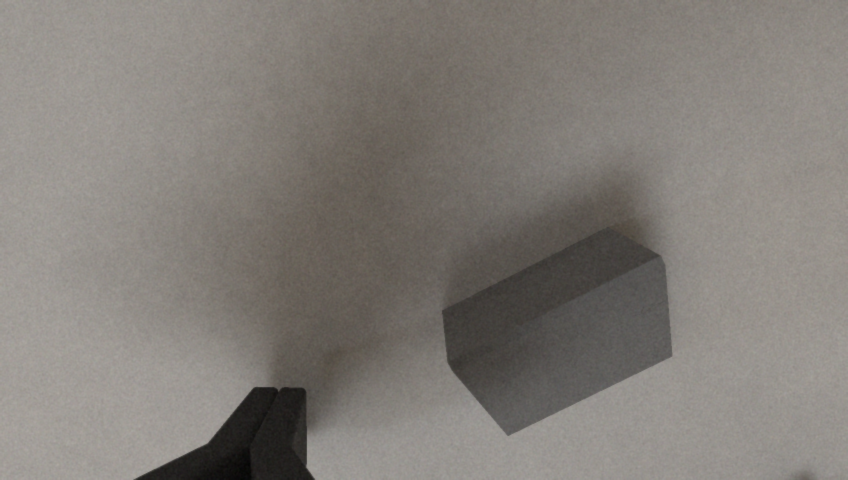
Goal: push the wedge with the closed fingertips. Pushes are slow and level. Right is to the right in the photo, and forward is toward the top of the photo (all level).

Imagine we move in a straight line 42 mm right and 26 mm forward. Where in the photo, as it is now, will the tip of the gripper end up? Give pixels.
[459, 320]

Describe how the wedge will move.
It slides, and turns clockwise by about 20° (seen from above).
